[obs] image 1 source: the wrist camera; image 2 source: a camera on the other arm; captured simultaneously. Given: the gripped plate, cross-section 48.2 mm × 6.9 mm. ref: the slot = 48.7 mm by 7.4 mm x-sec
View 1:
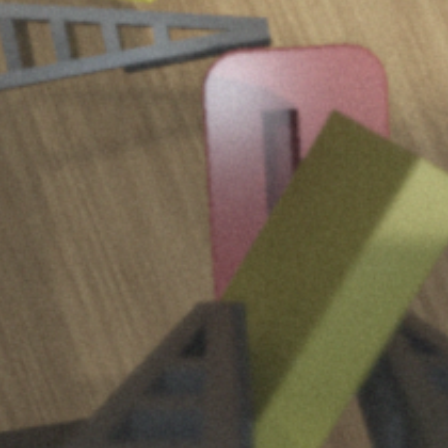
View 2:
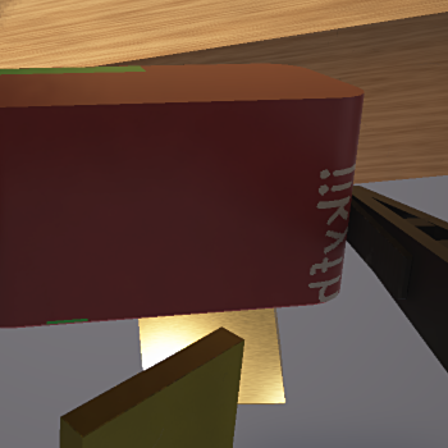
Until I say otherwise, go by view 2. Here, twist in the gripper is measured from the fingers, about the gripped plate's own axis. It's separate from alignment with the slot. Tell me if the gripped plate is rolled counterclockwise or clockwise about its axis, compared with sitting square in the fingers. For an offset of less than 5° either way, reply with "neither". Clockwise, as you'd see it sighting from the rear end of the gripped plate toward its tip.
Clockwise
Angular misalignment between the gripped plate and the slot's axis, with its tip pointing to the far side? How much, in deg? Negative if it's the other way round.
0.7
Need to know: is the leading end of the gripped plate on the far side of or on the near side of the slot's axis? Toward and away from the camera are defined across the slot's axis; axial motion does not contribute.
Near side
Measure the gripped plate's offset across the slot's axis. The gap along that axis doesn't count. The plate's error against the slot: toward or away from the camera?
Toward
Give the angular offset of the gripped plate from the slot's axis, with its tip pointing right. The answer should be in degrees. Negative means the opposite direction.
2.0
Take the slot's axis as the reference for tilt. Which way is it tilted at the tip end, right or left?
right
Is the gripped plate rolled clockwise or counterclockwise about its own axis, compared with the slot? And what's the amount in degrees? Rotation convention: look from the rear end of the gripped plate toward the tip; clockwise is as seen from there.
33.5° clockwise
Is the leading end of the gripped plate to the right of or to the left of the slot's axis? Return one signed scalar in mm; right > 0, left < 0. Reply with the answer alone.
3
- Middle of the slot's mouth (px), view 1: x=286, y=231
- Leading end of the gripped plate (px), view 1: x=279, y=235
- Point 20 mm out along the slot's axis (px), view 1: x=293, y=248
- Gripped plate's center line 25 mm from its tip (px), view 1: x=288, y=266
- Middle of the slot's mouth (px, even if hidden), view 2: x=149, y=276
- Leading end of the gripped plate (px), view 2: x=162, y=373
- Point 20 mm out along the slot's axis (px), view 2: x=147, y=360
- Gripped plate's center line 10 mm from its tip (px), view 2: x=159, y=413
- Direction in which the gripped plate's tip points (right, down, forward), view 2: [0.04, -0.96, -0.27]
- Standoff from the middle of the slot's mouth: 22 mm
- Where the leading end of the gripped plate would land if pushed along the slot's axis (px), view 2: x=164, y=282
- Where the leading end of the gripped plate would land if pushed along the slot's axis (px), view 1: x=273, y=218
